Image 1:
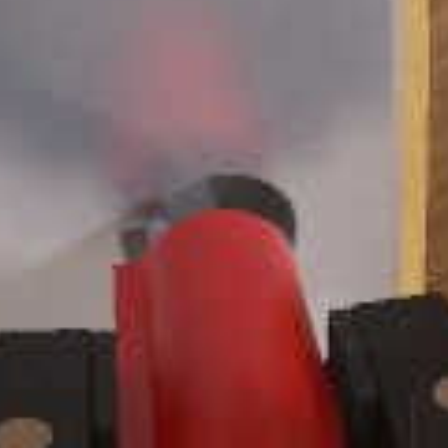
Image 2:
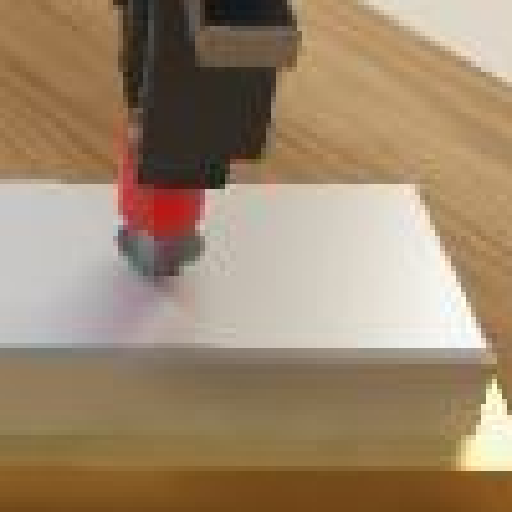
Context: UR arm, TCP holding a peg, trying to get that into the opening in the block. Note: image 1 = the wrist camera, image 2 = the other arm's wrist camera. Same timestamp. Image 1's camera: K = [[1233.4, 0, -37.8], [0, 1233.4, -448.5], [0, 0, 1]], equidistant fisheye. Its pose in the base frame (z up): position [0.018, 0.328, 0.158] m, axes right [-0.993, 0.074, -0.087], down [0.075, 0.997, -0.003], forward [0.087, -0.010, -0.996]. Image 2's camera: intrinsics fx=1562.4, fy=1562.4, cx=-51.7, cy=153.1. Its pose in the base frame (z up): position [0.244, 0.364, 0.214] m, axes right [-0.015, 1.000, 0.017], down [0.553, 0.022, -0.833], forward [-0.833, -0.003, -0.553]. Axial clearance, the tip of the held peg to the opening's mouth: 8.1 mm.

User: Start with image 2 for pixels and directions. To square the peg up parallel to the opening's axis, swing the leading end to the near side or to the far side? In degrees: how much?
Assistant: 0°
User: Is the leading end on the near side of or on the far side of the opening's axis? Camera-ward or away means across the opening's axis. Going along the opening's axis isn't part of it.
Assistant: near side
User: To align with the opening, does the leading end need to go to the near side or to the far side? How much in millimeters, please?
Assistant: far side, 1.6 mm
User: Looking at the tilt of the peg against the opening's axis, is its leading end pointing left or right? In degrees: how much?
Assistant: 0°
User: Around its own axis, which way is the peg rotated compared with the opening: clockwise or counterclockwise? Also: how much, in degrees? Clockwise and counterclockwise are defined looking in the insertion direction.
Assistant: clockwise, 1°
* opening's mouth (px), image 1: (222, 239)
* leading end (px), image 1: (216, 271)
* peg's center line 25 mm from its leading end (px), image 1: (242, 419)
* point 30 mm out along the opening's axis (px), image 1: (255, 404)
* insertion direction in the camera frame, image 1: [0.09, 0.00, 1.00]
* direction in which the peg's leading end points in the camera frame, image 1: [0.09, 0.00, 1.00]
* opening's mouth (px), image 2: (159, 240)
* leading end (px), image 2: (159, 210)
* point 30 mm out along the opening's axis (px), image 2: (175, 106)
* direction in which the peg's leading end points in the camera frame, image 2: [-0.02, 0.83, 0.55]
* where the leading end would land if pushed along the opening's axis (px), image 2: (155, 245)
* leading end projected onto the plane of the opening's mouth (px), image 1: (209, 233)
